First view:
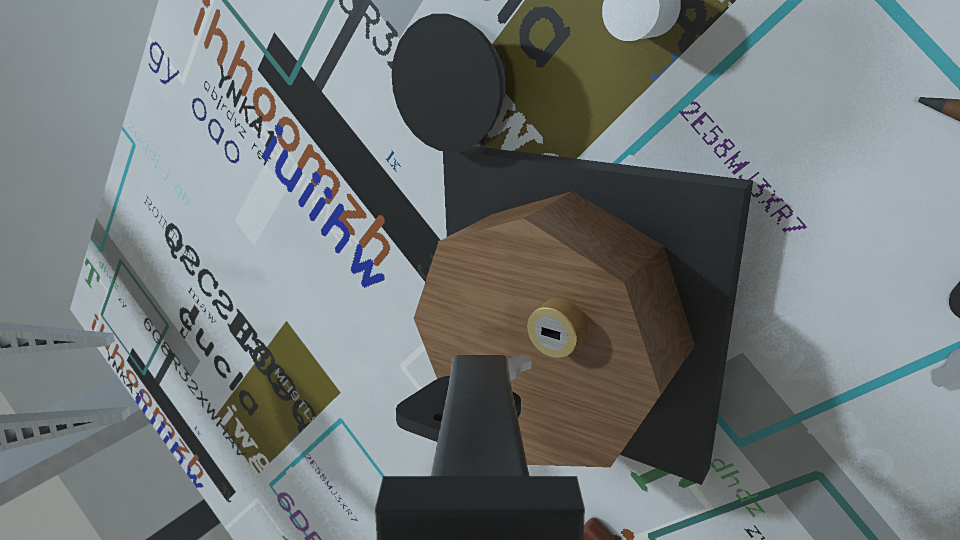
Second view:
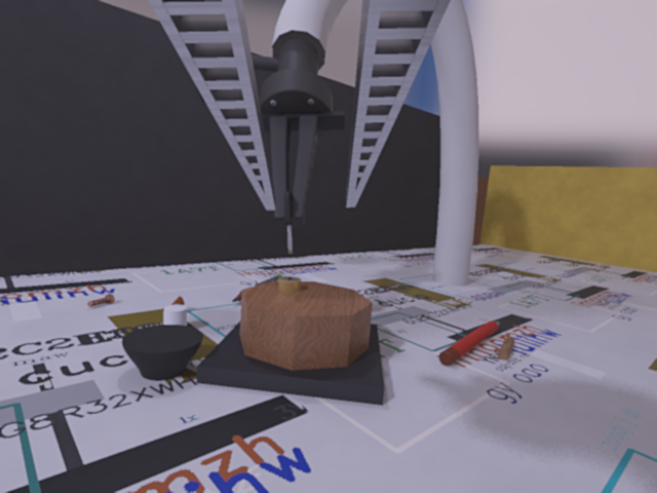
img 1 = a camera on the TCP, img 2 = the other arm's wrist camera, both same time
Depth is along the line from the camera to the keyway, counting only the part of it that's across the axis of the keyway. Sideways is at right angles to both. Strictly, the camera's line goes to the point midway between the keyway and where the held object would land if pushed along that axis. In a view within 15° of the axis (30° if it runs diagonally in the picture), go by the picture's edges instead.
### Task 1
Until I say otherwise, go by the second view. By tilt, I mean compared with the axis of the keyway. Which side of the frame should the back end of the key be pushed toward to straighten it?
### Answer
Right
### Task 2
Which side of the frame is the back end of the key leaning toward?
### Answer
Left
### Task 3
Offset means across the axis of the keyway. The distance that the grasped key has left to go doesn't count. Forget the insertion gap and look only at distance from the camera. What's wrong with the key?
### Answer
Too far from the camera.
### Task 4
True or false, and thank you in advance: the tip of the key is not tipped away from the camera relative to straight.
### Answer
True
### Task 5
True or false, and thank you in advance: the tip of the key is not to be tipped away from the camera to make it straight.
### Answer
False
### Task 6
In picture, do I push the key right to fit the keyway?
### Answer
Yes
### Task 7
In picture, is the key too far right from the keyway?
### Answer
No
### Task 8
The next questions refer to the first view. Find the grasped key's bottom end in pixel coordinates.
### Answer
(527, 359)
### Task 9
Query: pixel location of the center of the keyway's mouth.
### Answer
(550, 333)
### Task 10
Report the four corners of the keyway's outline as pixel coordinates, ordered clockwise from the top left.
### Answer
(541, 326), (560, 332), (560, 340), (541, 334)
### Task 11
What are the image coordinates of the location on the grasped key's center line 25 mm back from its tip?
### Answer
(484, 391)
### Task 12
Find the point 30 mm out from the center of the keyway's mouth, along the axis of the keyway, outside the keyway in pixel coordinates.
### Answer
(504, 374)
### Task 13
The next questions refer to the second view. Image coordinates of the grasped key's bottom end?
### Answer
(290, 253)
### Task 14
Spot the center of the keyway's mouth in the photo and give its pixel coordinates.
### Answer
(290, 278)
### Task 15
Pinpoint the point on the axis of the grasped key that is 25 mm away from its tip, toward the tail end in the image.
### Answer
(289, 223)
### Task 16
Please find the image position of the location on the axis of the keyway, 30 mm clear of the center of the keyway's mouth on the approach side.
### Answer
(292, 243)
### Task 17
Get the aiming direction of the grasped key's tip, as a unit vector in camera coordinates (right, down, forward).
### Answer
[0.02, 0.99, 0.12]
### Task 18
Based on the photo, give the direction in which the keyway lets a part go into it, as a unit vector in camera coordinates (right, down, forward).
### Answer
[-0.08, 0.99, 0.14]
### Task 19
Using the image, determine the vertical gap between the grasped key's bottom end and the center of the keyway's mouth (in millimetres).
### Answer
21.0
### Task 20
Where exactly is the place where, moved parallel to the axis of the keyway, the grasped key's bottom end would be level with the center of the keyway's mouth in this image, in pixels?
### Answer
(288, 277)
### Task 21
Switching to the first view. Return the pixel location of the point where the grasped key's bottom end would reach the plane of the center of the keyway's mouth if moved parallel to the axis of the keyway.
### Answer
(558, 331)
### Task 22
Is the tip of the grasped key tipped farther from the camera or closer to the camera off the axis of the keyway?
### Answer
Farther
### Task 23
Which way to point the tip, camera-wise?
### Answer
Toward the camera.
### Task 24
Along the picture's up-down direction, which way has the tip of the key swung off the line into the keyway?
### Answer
Downward
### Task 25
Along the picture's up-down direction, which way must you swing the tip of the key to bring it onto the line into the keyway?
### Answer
Upward
